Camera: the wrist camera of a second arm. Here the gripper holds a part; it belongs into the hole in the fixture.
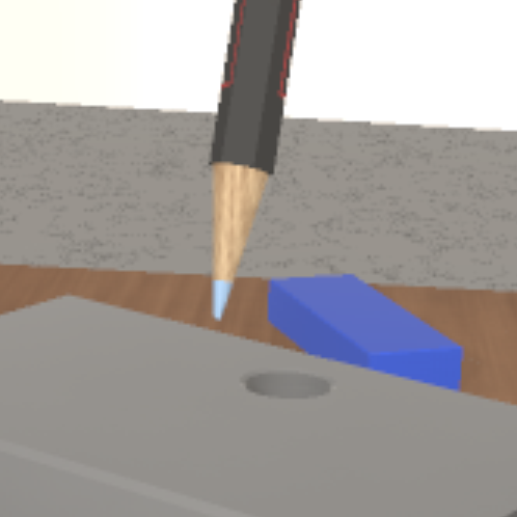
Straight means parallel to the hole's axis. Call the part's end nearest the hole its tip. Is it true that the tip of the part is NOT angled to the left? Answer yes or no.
no

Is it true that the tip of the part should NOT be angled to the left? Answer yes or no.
yes

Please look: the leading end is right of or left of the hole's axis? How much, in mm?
9 mm left

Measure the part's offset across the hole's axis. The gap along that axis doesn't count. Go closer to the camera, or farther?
Farther.

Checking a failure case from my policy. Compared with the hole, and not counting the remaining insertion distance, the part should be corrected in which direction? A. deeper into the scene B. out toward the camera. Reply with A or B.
A

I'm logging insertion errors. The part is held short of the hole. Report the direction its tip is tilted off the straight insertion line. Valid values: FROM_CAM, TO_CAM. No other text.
TO_CAM

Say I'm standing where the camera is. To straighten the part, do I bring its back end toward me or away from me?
Toward

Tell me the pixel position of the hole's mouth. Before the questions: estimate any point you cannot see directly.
[288, 382]

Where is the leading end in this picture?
[217, 318]

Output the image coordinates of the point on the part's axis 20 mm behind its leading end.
[242, 163]

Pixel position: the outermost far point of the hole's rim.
[287, 368]

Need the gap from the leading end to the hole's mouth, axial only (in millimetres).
9

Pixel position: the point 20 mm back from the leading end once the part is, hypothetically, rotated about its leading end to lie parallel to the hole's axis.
[220, 162]

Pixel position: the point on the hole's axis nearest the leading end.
[290, 313]

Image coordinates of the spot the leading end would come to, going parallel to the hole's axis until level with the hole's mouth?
[215, 388]
